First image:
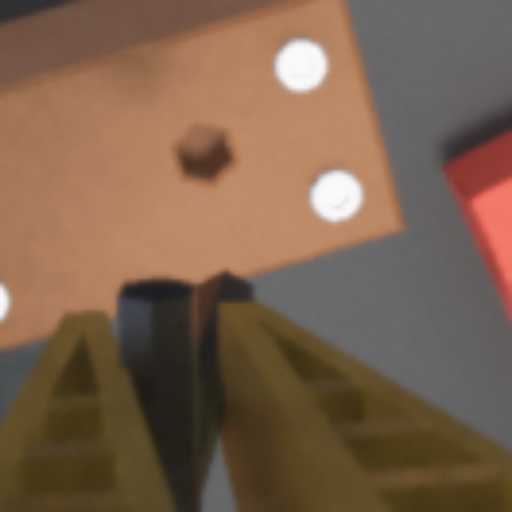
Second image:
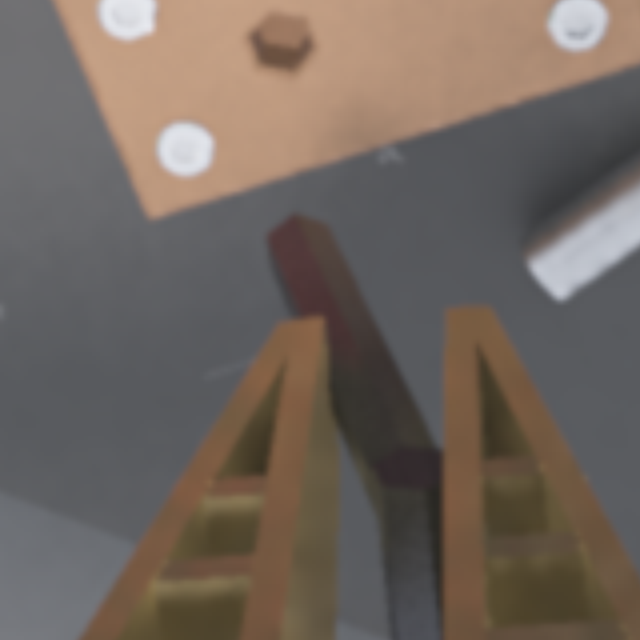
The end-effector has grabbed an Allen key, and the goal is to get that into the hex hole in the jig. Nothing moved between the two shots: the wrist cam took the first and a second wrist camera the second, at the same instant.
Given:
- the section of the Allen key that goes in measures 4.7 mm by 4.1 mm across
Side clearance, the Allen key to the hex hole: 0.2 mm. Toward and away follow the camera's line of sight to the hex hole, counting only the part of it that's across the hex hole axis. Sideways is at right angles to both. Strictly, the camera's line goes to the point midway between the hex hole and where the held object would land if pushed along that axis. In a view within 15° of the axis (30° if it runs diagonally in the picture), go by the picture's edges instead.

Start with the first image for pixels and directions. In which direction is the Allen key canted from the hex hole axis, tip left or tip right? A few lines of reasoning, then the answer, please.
Tip at (226,299)
30 mm back along its center line: (170,462)
If it were straight, that would be at (291,461)
The difference has a component of 111.3 px left
At about 17.31 px/mm, that's 111.3 / 17.31 = 6.4 mm
Its back end leans asin(6.4 / 30) = 12° that way, so its tip points right
Answer: Right
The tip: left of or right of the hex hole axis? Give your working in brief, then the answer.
Tip at (226,299), hex hole at (205,154)
Gap along the axis ≈ 37.8 mm
Pushed straight in, it lands at (171,165)
Its miss has a component of 35.0 px left
Scale that way ≈ 11.32 px/mm
Offset = 35.0 / 11.32 = 3.1 mm
Answer: Left
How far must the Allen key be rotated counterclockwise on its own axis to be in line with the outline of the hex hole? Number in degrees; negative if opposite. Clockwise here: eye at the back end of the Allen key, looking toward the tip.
14
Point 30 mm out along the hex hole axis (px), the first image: (252,254)
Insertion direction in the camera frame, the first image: [0.01, -0.20, 0.98]
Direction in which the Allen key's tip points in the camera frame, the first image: [0.24, -0.21, 0.95]
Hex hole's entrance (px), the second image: (281,44)
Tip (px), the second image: (297,243)
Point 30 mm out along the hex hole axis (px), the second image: (259,206)
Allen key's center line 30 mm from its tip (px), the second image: (402,471)
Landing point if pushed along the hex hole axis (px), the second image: (318,32)
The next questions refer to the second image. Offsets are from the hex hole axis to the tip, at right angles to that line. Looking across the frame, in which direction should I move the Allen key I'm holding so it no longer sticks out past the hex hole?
To the left.
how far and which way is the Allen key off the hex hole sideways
2.8 mm right
